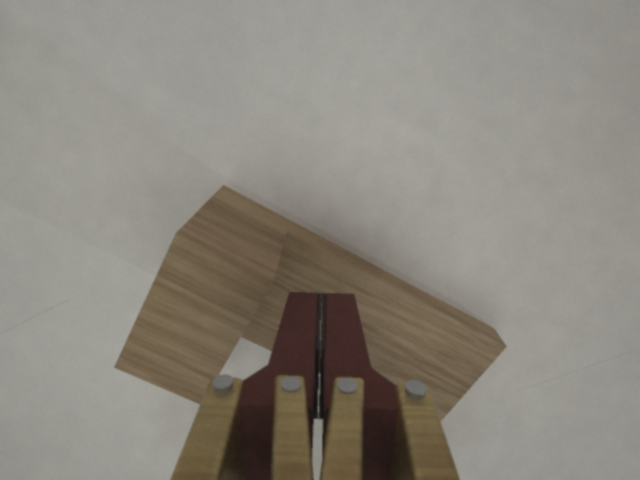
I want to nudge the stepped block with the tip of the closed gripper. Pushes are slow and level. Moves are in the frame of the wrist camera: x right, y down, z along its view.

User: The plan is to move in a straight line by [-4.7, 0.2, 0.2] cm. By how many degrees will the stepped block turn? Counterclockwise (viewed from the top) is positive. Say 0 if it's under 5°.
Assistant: 21

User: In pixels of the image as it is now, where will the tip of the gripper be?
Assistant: [185, 328]

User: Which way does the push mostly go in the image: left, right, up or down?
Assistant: left

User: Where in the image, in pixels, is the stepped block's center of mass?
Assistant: [290, 307]

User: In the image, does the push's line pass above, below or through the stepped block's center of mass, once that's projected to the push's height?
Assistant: Above it

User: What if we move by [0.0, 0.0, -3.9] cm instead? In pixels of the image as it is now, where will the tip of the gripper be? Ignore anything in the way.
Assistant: [321, 355]

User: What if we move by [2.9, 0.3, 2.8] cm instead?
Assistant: [392, 315]

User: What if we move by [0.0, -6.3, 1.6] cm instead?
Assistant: [320, 149]
